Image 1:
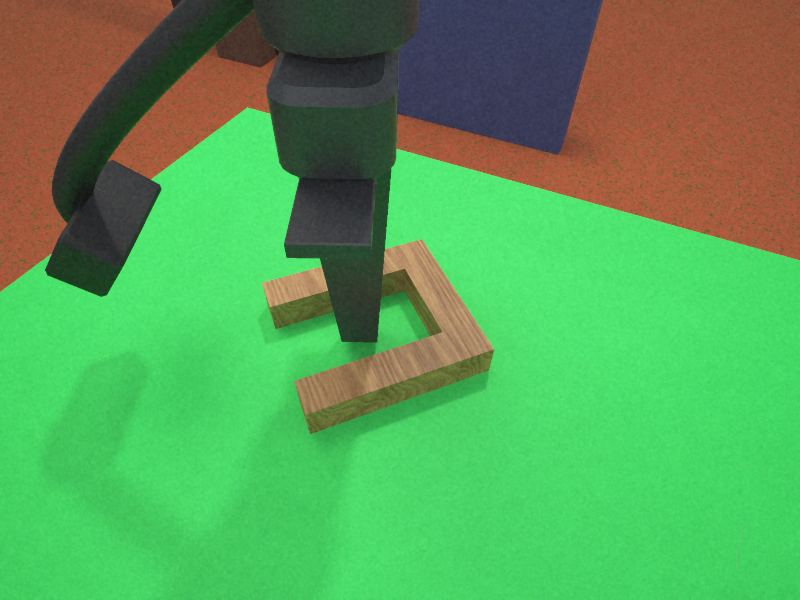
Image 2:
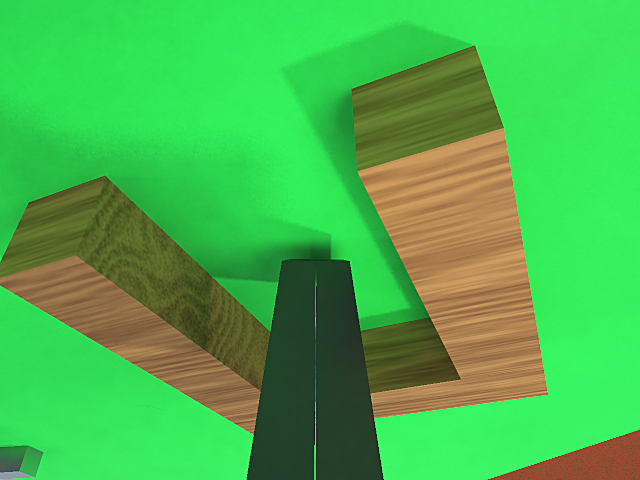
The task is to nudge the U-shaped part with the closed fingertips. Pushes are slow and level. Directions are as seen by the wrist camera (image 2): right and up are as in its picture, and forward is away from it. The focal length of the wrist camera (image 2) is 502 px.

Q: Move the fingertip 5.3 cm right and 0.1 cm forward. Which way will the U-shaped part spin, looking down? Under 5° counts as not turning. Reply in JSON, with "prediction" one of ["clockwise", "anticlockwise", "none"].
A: {"prediction": "clockwise"}
